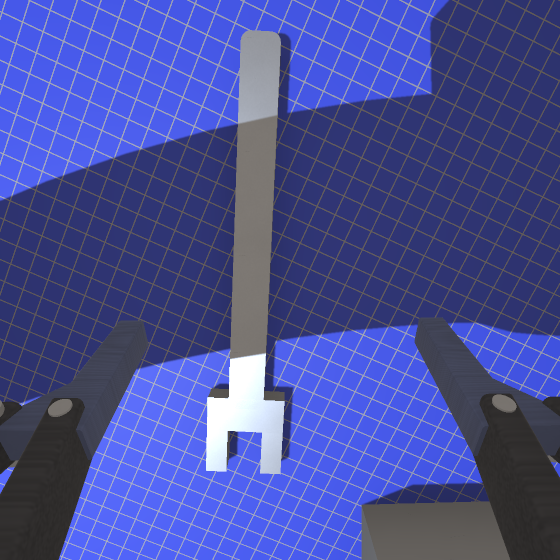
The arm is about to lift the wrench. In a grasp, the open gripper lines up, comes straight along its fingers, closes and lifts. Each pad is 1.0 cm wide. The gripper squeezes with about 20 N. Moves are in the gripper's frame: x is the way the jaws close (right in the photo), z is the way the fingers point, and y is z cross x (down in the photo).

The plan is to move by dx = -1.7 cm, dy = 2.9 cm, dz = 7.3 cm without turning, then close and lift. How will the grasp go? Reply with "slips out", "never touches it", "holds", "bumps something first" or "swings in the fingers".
holds

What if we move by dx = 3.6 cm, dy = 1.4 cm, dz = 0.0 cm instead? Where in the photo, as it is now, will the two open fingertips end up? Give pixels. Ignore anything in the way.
[263, 366] and [519, 363]

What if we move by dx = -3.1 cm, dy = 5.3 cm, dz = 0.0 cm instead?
[89, 447] and [311, 445]

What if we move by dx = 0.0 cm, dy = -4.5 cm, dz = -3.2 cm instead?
[42, 238] and [518, 233]

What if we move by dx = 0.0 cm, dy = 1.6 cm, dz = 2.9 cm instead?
[176, 321] and [386, 319]

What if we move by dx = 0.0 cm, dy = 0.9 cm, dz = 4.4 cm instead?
[182, 289] and [379, 287]
